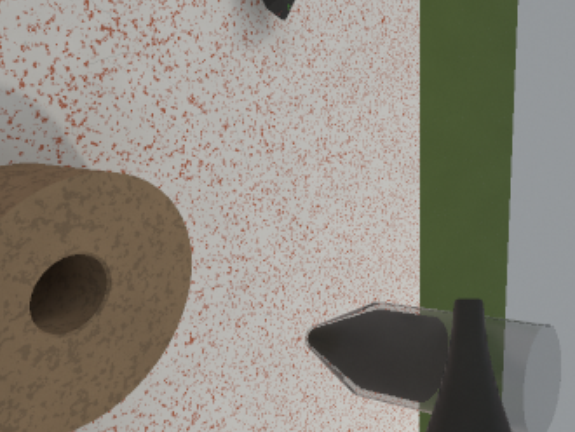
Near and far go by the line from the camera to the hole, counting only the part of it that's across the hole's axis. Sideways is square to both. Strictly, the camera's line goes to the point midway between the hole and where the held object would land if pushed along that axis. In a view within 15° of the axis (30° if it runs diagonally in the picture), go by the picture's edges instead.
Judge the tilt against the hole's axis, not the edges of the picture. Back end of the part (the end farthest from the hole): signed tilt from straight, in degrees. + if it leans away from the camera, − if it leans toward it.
-14°

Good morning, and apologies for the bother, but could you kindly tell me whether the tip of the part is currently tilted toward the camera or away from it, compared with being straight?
Away

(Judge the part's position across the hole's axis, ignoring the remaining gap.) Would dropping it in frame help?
Yes
